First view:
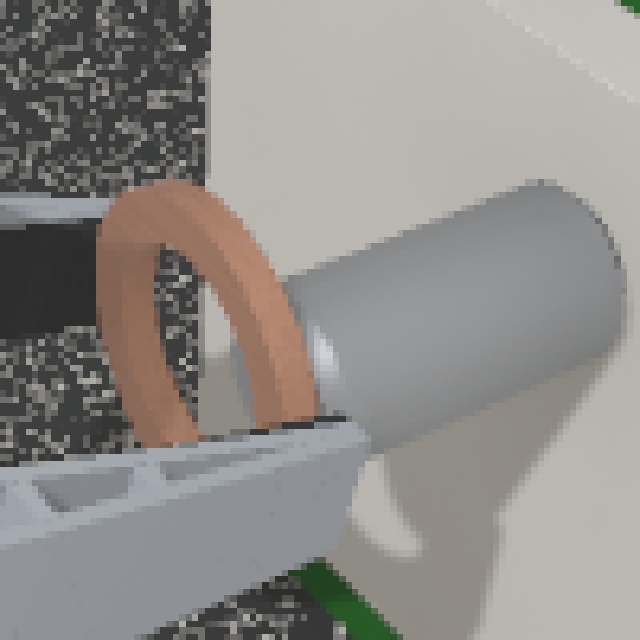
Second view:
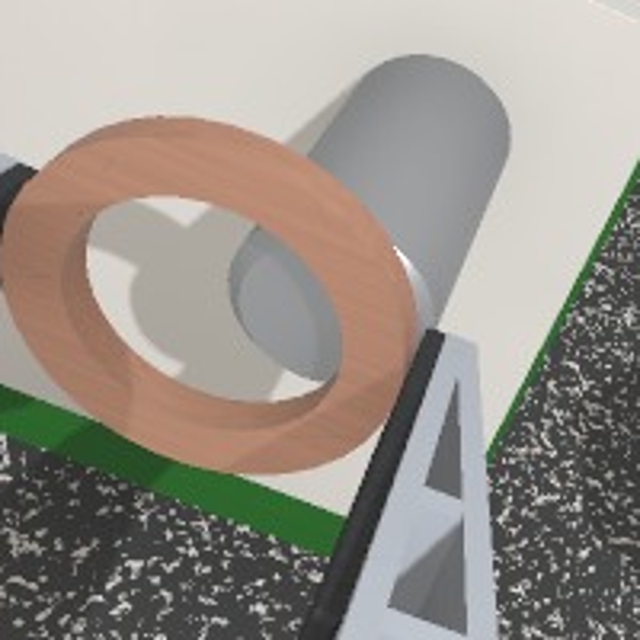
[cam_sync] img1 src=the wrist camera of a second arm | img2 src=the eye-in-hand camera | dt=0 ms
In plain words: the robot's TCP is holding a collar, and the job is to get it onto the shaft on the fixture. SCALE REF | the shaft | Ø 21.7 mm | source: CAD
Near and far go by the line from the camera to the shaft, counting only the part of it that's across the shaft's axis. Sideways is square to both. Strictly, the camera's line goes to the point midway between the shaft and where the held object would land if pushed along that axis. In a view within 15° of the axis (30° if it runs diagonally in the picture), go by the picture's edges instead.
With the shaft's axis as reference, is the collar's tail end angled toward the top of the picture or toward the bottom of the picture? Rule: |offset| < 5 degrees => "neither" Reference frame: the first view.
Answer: neither
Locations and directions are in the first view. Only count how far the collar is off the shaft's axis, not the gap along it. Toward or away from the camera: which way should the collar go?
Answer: Toward the camera
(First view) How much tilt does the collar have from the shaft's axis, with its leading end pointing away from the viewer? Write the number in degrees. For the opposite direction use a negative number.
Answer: -1
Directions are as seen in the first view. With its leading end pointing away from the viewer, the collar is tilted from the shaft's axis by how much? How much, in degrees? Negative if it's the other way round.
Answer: -1
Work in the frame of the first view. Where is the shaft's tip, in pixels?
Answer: [277, 389]
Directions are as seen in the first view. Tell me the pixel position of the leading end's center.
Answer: [219, 352]
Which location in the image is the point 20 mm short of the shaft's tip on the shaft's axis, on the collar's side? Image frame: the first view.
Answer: [115, 452]
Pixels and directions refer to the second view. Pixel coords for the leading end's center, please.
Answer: [221, 293]
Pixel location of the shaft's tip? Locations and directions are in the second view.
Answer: [324, 317]
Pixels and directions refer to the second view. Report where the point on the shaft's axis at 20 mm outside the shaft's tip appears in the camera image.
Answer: [241, 466]
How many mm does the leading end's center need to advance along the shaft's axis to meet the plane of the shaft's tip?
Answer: 0.6 mm
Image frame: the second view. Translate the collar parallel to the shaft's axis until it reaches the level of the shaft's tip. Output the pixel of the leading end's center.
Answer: [224, 290]
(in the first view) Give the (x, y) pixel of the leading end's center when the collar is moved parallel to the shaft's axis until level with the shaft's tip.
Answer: [224, 350]
